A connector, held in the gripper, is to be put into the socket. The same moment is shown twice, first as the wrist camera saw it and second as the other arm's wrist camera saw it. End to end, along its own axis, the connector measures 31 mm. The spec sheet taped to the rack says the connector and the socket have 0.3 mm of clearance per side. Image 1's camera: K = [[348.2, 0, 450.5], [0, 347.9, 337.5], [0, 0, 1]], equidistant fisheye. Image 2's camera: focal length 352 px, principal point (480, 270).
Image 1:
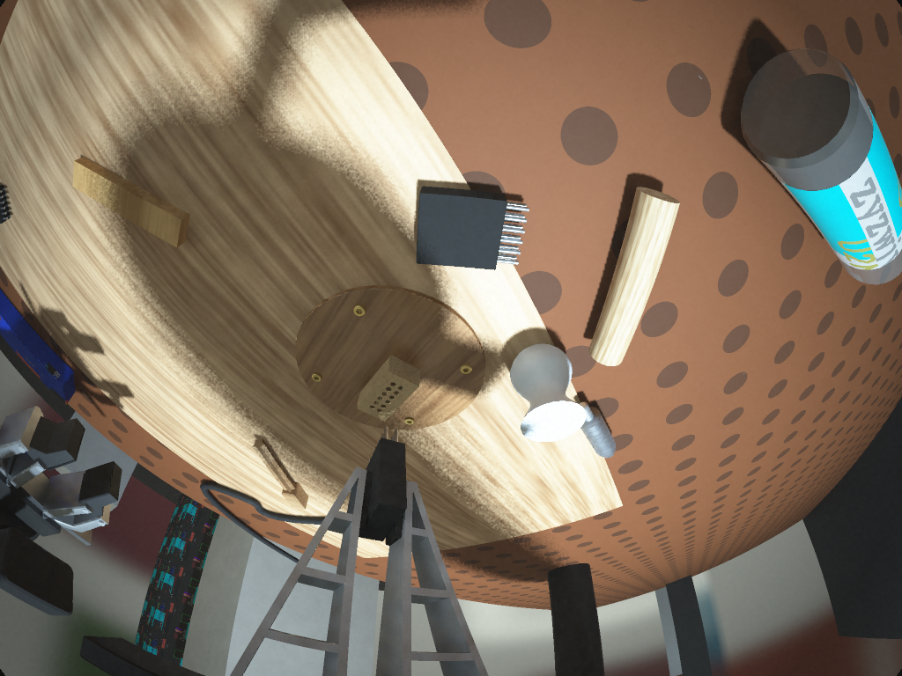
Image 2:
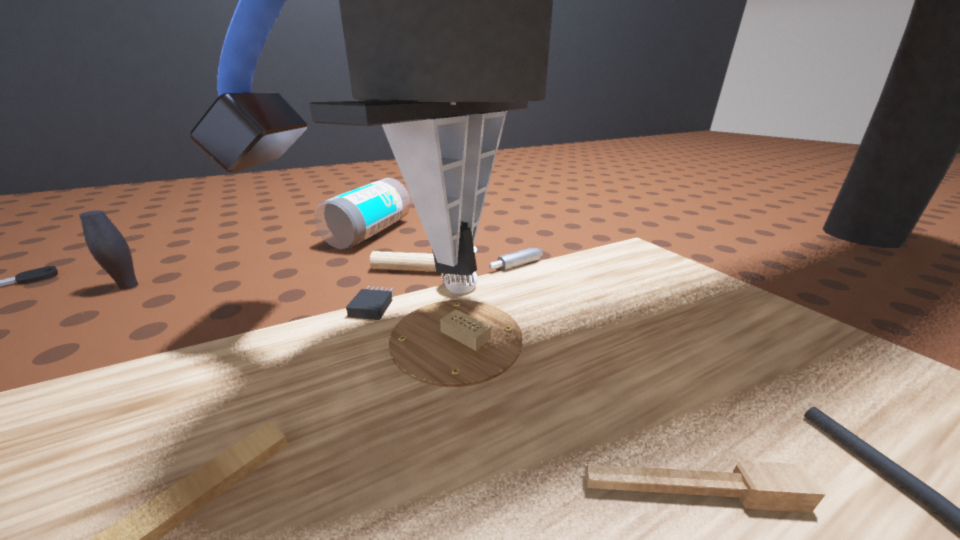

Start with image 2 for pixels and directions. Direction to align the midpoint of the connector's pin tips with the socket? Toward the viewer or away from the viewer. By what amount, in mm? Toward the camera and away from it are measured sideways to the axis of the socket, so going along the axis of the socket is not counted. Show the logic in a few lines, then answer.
Image 2: leading end at (458, 283), socket at (465, 322)
Image 1: leading end at (383, 445), socket at (386, 398)
Let g be the gap along the axis, d the offset away from image 2's camera, and s the offset to the right in image 2
s ≈ -3.4 mm
In image 2 it looks 22.0 mm out along the axis: 0.81 g + 0.58 d + 0.01 s = 22.0
In image 1 it looks 1.7 mm across the axis (right is positive): 0.94 d + 0.34 s = 1.7
Solving: g = 25.0 mm, d = 3.0 mm
=> Toward, 3.0 mm

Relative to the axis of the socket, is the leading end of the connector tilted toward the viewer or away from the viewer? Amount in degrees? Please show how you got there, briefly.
If it were straight, the connector would be seen about 61° from end-on
It's seen about 68° from end-on
Its rear end leans 68 - 61 = 7° away from the viewer, so its leading end points toward the viewer
=> Toward, 7 degrees

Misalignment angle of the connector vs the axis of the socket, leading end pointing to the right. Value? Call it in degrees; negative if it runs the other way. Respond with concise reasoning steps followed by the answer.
Leading end at (458, 283)
10 mm back along its center line: (455, 266)
If it were straight, that would be at (458, 267)
The difference has a component of 2.4 px to the left
At about 1.83 px/mm, that's 2.4 / 1.83 = 1.3 mm
Its rear end leans asin(1.3 / 10) = 7° that way, so its leading end points to the right
=> 7

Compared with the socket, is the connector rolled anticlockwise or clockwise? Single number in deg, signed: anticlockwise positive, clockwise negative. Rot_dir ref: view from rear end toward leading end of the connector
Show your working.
Across its leading end, its midline runs from (445, 282) to (472, 284)
Matched to the socket, that would run from (447, 280) to (470, 285)
So it's rolled about 11° anticlockwise
=> 11
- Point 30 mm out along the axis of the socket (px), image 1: (375, 463)
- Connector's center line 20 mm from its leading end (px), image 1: (381, 493)
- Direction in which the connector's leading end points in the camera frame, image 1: [-0.11, -0.51, 0.86]
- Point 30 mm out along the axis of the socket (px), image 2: (464, 277)
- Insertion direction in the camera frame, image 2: [-0.01, 0.89, 0.46]
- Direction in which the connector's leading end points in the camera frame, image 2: [0.13, 0.93, 0.35]
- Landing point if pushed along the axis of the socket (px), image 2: (459, 319)
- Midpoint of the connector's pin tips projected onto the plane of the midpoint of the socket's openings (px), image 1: (391, 392)

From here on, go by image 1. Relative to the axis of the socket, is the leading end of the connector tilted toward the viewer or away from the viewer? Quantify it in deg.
Away, 10 degrees

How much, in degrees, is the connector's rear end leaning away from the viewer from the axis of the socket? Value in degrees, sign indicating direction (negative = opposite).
-10
